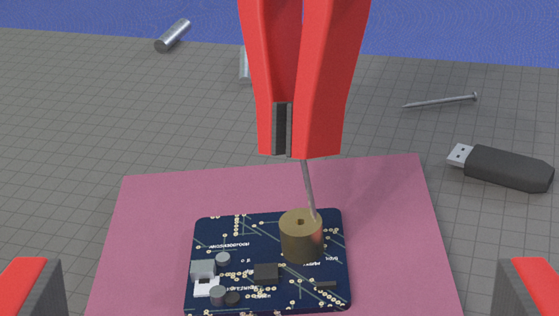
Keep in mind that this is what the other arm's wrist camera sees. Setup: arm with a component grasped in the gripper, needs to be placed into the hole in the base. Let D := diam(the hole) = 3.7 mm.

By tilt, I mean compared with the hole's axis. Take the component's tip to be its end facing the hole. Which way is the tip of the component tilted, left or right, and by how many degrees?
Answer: Right, 5 degrees
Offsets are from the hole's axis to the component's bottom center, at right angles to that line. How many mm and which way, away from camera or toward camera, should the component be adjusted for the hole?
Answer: 2.3 mm away from the camera.
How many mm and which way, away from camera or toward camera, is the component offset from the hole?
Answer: 2.3 mm toward the camera.
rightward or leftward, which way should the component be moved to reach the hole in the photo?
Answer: leftward
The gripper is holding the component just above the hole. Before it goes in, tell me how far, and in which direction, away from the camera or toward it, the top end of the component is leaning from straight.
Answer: 13 degrees, away from the camera
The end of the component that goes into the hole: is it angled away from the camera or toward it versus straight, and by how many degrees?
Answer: Toward the camera, 13°
